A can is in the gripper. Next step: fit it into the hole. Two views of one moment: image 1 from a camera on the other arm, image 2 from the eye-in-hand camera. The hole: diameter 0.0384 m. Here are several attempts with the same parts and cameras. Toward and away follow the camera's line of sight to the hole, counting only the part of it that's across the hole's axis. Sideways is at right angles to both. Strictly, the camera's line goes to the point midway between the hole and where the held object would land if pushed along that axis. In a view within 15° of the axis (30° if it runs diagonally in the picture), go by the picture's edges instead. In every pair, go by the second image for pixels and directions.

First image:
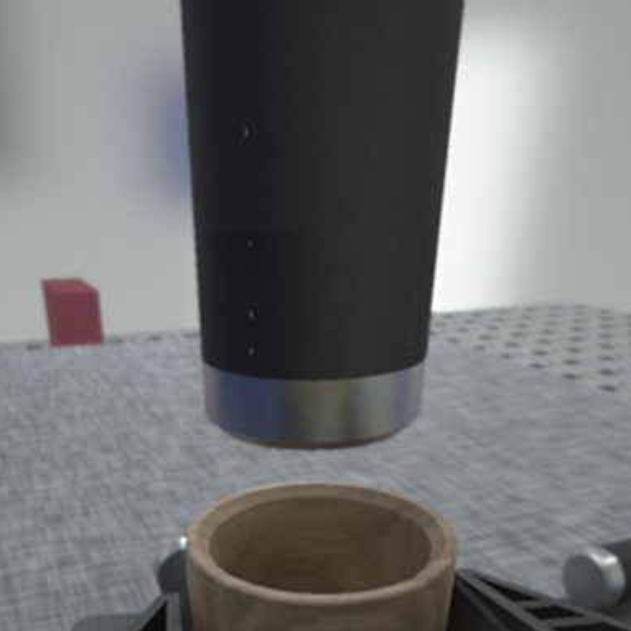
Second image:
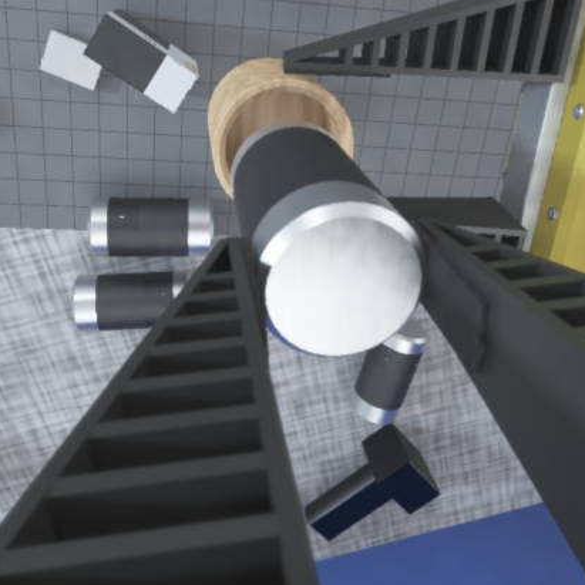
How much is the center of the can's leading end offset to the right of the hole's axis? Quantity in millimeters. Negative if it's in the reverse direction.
-2.4
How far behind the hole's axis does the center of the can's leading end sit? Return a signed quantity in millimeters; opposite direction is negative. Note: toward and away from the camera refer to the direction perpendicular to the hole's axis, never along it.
0.3
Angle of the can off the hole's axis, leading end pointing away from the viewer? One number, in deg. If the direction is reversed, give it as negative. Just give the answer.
0
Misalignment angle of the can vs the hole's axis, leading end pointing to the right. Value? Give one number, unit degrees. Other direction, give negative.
0
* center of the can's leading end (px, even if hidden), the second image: (287, 175)
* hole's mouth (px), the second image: (284, 152)
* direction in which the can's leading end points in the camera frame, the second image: [-0.11, -0.41, 0.90]

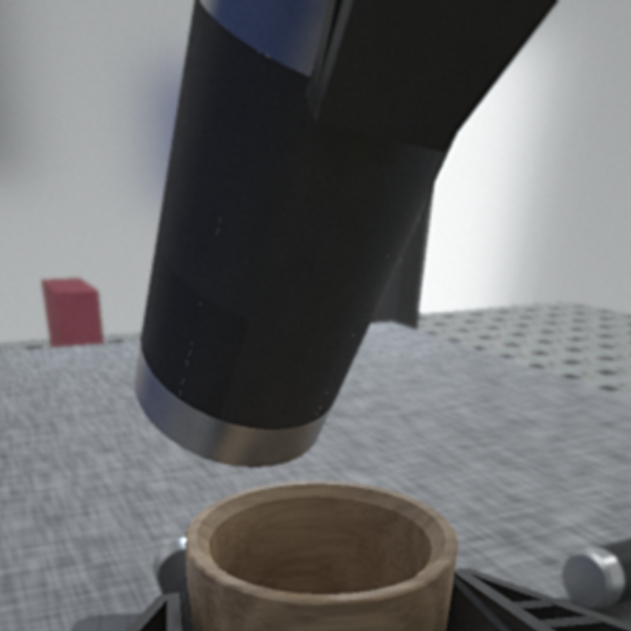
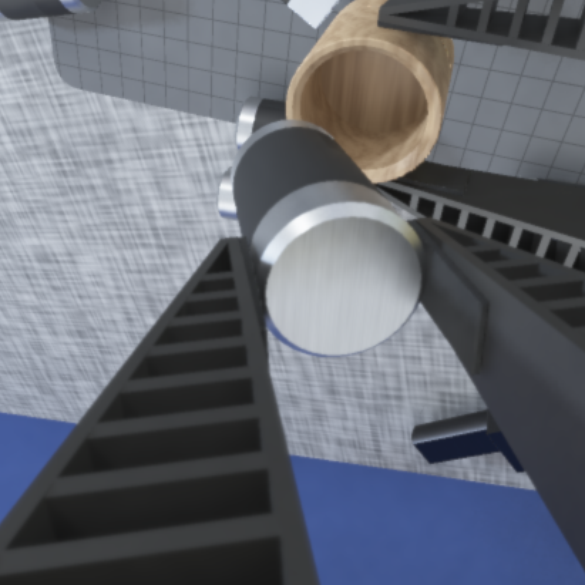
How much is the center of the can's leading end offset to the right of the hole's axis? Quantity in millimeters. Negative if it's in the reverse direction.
-11.4
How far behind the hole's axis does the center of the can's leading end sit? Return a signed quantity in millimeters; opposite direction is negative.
18.2
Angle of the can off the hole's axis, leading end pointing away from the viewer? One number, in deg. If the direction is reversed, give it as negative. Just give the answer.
22
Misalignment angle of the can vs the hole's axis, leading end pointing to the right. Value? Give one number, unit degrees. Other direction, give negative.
-18
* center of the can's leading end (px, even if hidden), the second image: (287, 175)
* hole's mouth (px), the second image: (360, 116)
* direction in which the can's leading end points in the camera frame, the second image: [-0.11, -0.41, 0.90]

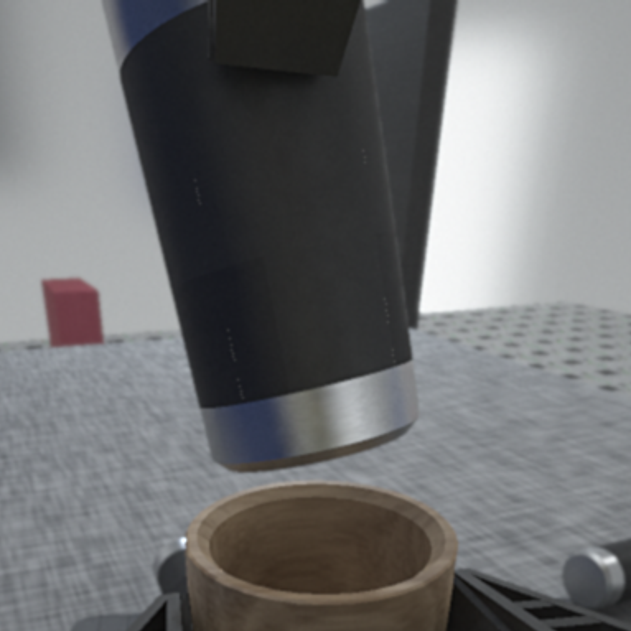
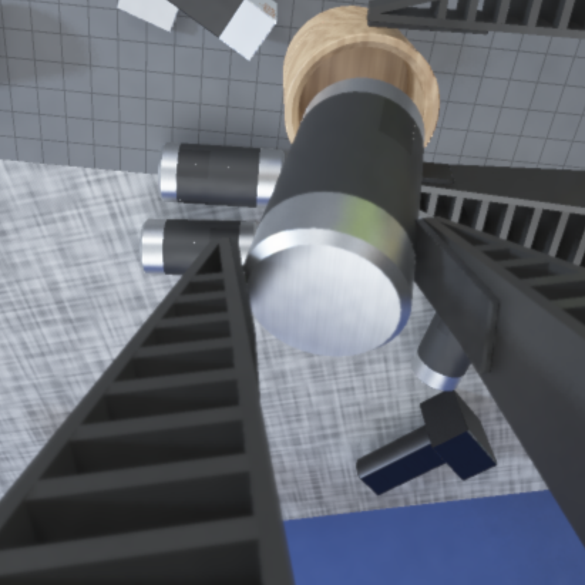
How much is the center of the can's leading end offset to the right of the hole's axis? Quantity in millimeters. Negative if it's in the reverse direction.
-1.7
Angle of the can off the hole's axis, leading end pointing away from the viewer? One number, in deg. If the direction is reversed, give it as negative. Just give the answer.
-3
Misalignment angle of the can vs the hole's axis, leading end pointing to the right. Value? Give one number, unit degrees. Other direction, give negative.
16
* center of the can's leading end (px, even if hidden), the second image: (362, 132)
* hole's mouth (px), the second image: (361, 113)
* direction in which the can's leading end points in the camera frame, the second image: [0.25, -0.62, 0.75]

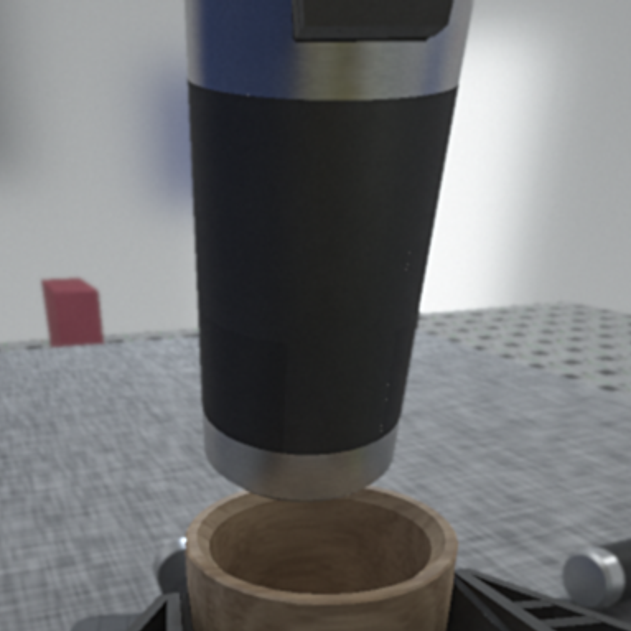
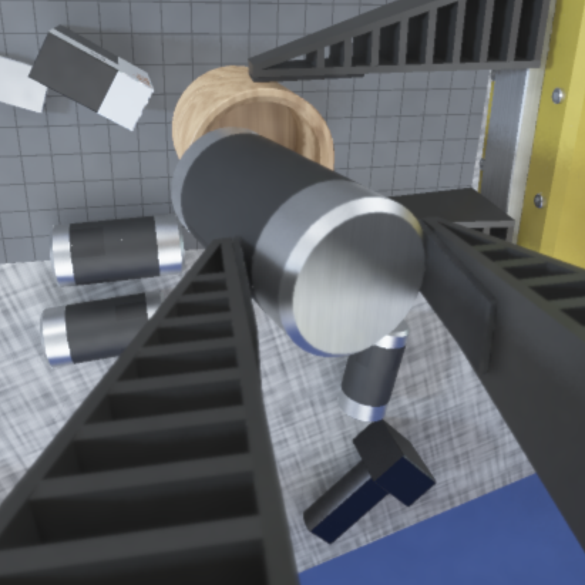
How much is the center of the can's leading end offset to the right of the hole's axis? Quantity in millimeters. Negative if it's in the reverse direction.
-13.1
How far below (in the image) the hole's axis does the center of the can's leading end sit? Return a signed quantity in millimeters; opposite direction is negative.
1.8
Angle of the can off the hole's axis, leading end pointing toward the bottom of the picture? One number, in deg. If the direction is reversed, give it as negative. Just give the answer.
1
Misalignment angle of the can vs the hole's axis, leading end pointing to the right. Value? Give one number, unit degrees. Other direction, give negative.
-12
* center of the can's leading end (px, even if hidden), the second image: (225, 184)
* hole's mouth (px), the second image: (262, 165)
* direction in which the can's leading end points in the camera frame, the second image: [-0.43, -0.36, 0.83]
